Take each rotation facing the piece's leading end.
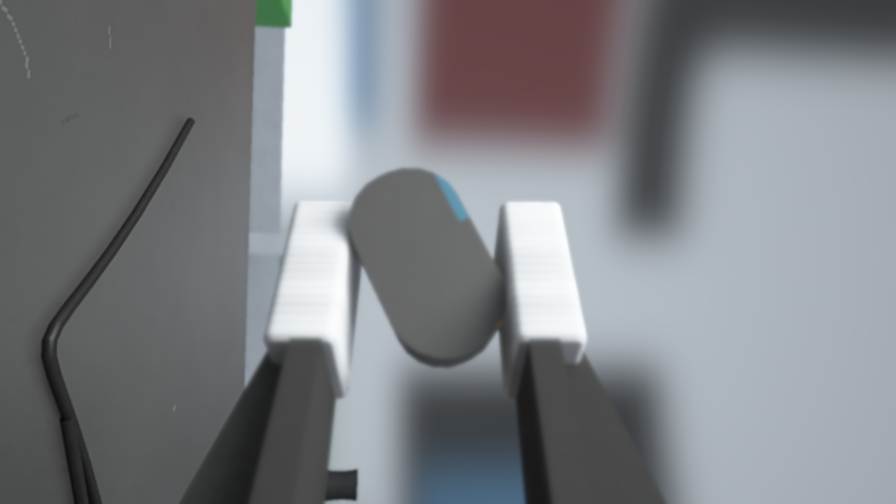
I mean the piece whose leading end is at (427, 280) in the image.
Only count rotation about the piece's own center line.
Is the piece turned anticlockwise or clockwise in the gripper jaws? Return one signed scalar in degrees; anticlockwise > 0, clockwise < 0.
-26.5
